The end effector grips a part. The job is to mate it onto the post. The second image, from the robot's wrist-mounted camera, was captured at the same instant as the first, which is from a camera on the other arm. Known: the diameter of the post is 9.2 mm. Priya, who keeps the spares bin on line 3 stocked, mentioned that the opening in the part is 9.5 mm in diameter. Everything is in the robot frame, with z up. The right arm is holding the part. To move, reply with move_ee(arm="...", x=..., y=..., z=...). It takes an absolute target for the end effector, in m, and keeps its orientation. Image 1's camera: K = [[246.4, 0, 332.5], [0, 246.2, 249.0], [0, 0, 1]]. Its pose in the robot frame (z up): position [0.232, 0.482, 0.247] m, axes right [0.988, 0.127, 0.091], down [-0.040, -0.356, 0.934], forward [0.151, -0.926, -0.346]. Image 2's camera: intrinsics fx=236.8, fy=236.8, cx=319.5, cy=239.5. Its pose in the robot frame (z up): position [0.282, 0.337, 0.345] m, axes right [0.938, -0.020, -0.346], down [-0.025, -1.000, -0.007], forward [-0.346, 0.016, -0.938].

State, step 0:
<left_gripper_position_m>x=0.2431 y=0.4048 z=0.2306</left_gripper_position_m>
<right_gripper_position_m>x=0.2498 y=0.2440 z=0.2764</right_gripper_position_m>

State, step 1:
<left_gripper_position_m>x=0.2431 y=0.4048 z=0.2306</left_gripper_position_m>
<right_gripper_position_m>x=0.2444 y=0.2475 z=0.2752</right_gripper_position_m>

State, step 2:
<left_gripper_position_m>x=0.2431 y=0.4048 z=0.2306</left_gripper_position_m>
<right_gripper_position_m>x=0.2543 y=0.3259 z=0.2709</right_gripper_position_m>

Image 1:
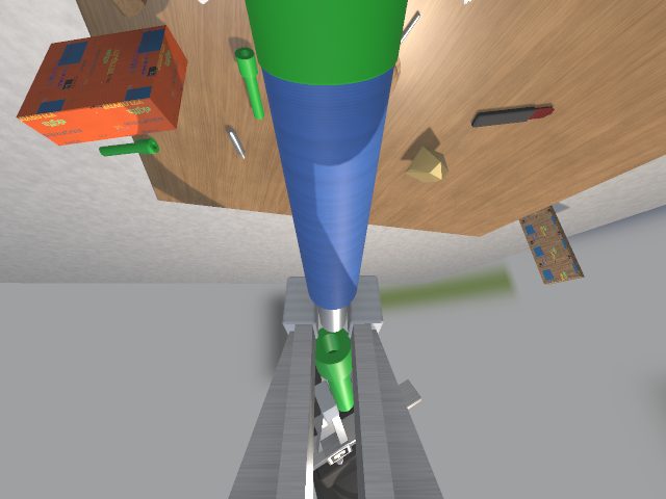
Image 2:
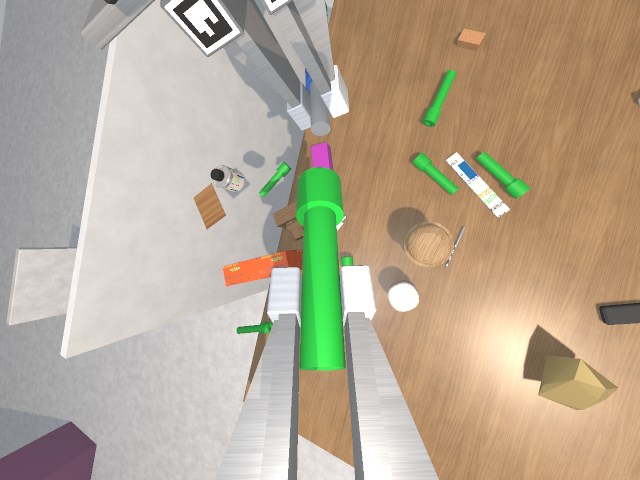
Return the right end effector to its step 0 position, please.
move_ee(arm="right", x=0.2498, y=0.2440, z=0.2764)
